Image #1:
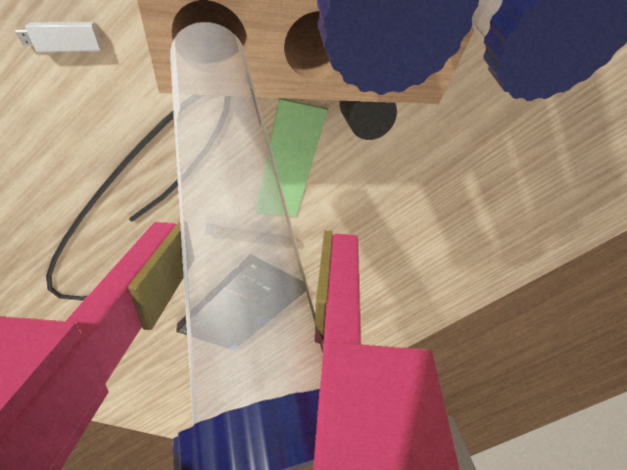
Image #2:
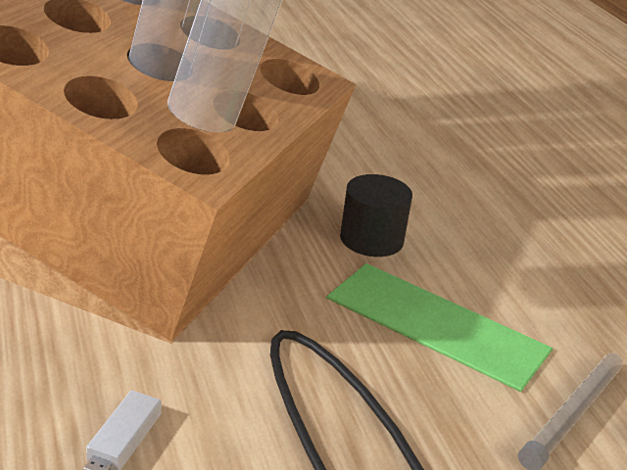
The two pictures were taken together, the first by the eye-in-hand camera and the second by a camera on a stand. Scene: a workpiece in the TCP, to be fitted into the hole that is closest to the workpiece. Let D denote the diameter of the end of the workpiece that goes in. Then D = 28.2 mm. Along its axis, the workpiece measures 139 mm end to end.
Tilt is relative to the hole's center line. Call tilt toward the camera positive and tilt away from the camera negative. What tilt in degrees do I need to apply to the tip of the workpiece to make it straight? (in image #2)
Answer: -5°
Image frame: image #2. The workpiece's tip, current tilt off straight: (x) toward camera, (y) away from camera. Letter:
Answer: x
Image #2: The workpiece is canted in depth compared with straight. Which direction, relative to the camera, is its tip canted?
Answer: Toward the camera
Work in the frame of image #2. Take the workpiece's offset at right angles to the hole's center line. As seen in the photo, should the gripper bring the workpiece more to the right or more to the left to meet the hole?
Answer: It should bring it more to the right.
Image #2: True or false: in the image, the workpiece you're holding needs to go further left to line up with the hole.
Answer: False
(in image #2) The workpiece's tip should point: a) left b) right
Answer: b
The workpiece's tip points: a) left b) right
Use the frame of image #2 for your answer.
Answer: a
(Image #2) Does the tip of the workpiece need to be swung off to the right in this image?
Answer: Yes.
